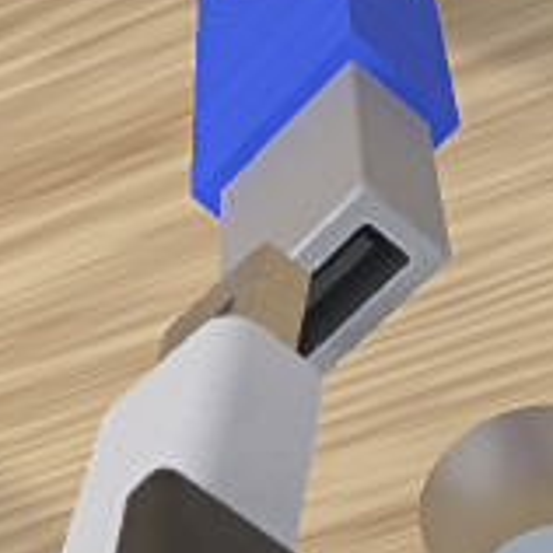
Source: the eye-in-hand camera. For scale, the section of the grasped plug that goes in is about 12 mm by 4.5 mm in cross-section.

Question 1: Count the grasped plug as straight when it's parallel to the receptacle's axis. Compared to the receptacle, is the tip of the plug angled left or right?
Right.

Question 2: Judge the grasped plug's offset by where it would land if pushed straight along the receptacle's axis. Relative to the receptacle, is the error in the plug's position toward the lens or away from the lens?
Toward the lens

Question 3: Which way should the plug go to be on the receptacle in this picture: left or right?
right

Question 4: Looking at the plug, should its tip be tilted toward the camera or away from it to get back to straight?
away
